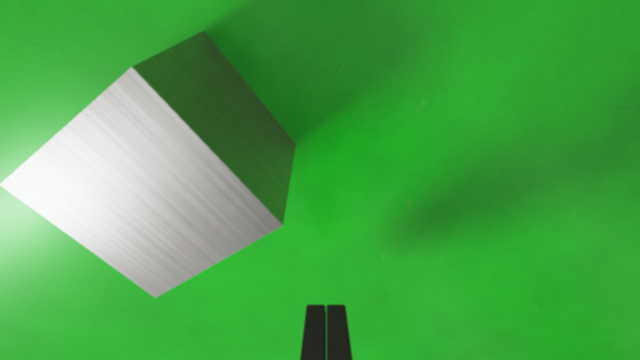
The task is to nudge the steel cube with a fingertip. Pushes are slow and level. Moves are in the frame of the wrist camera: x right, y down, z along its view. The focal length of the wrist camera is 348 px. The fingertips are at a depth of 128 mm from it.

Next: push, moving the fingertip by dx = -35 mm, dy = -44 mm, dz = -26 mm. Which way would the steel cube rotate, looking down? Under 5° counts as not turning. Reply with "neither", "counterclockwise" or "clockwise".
neither

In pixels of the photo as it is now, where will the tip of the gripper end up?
(206, 209)
